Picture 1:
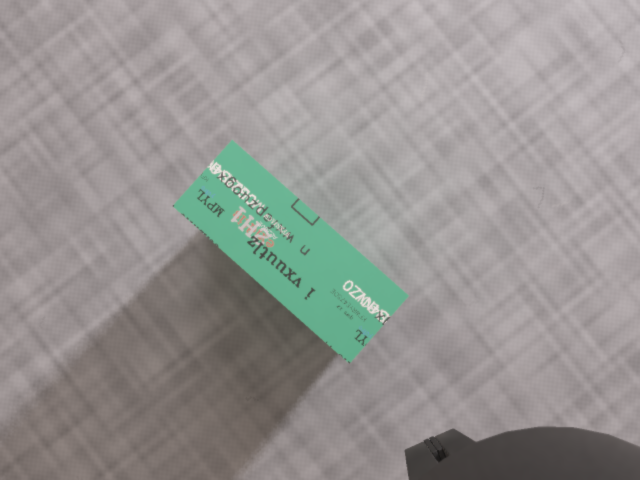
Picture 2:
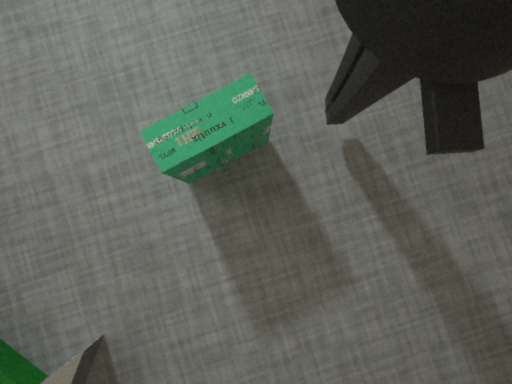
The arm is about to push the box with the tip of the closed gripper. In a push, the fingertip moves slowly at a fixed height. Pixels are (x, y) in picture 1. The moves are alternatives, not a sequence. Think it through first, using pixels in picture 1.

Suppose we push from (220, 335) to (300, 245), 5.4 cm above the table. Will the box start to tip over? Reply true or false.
Center of mass: (294, 255)
The push is 5.4 cm up, and the edge of the base is 1.2 cm past the center of mass.
Tipping takes table friction over about 0.2, and most tables have more.
Answer: true

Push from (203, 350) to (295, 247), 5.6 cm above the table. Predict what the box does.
Center of mass: (294, 255)
The push is 5.6 cm up, and the edge of the base is 1.2 cm past the center of mass.
Tipping takes table friction over about 0.2, and most tables have more.
Answer: It starts to tip over.

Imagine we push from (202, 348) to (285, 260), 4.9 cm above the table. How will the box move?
Center of mass: (294, 255)
The push is 4.9 cm up, and the edge of the base is 1.2 cm past the center of mass.
Tipping takes table friction over about 0.2, and most tables have more.
Answer: It starts to tip over.

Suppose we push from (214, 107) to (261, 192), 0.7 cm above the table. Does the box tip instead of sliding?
Center of mass: (294, 255)
The push is 0.7 cm up, and the edge of the base is 2.3 cm past the center of mass.
Tipping takes table friction over about 3.3, and most tables have less.
Answer: No

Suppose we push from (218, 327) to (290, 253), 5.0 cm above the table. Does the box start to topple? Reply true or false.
Center of mass: (294, 255)
The push is 5.0 cm up, and the edge of the base is 1.2 cm past the center of mass.
Tipping takes table friction over about 0.2, and most tables have more.
Answer: true
